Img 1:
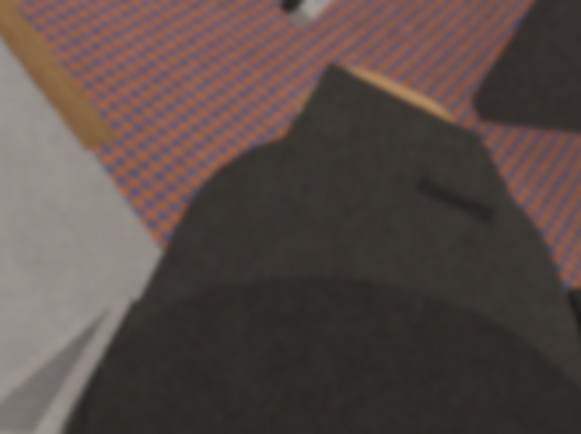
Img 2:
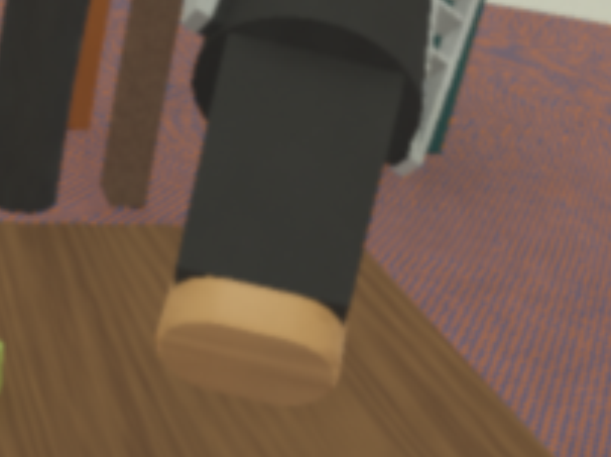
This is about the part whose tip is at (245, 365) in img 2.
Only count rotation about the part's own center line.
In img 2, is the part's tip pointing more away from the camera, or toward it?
toward
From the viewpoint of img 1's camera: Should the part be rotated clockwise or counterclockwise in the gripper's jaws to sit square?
counterclockwise
